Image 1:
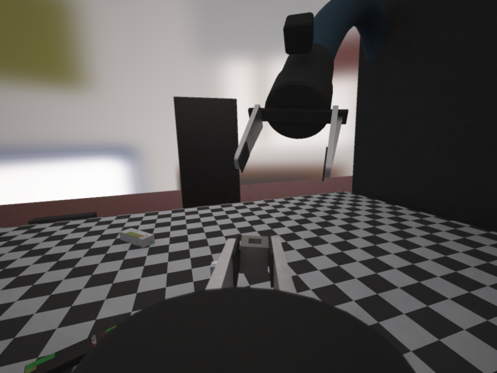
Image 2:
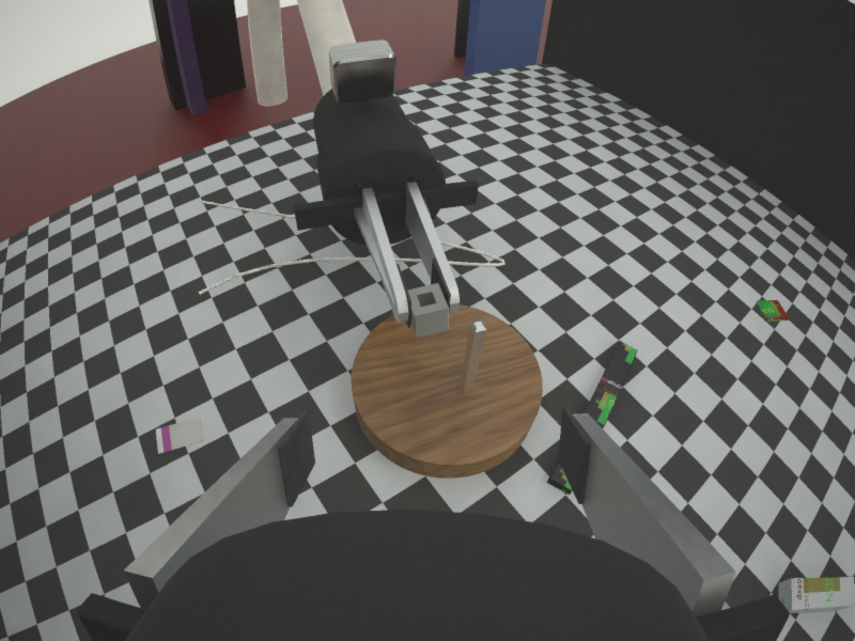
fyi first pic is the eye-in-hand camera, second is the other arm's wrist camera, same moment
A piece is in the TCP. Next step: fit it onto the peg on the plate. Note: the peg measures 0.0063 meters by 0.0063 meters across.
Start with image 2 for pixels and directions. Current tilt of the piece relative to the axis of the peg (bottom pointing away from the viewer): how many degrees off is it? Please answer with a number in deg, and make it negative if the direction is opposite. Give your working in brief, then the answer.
If it were straight, the piece would be seen about 40° from end-on
It's seen about 38° from end-on
Its top leans 40 - 38 = 2° toward the viewer, so its bottom points away from the viewer
Answer: 2
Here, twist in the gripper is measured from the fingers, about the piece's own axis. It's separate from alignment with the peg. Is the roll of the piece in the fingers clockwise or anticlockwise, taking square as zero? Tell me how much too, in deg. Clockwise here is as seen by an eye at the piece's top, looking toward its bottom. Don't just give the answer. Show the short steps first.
Across its bottom, its midline runs from (411, 325) to (443, 317)
Square in the fingers, that would run from (411, 325) to (443, 317)
So it's rolled about 0°
Answer: 0°
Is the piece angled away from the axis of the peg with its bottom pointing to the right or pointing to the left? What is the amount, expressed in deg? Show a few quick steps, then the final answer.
Bottom at (427, 321)
10 mm back along its center line: (427, 308)
If it were straight, that would be at (428, 307)
The difference has a component of 1.5 px to the left
At about 2.1 px/mm, that's 1.5 / 2.1 = 0.7 mm
Its top leans asin(0.7 / 10) = 4° that way, so its bottom points to the right
Answer: right, 4°
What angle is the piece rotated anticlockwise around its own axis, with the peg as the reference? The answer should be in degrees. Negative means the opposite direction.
-3
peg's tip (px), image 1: (215, 262)
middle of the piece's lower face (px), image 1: (253, 267)
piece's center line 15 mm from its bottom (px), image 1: (254, 243)
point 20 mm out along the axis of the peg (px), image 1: (213, 232)
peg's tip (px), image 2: (478, 324)
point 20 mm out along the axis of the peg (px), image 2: (484, 297)
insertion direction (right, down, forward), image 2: [-0.05, 0.65, 0.75]
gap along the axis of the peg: 0.9 mm
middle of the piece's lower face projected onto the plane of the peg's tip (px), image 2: (427, 322)
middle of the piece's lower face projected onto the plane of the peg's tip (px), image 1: (253, 268)
